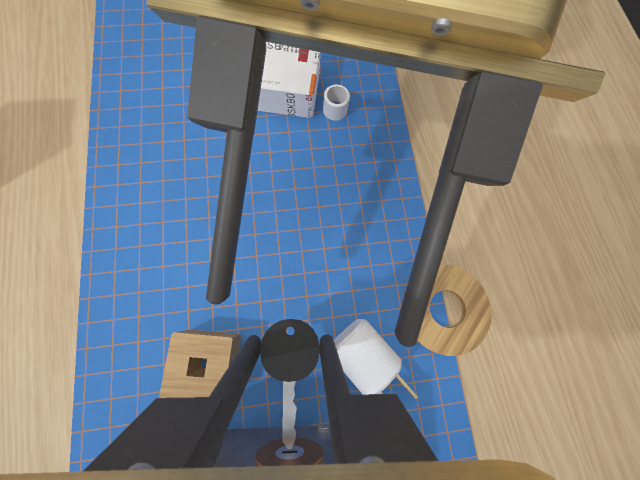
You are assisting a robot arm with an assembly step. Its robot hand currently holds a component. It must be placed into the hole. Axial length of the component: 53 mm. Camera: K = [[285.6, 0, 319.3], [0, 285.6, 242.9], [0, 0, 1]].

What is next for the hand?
Shift the component 0.1 cm nearer to the camera. Then push it straight in.

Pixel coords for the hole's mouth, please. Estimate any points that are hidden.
[289, 452]

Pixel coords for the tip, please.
[289, 447]

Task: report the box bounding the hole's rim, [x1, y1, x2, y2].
[281, 450, 297, 453]

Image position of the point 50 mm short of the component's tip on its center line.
[290, 326]

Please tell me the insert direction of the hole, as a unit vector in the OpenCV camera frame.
[0.01, 0.98, -0.22]

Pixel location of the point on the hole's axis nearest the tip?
[289, 448]

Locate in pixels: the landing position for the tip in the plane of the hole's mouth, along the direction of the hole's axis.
[289, 450]
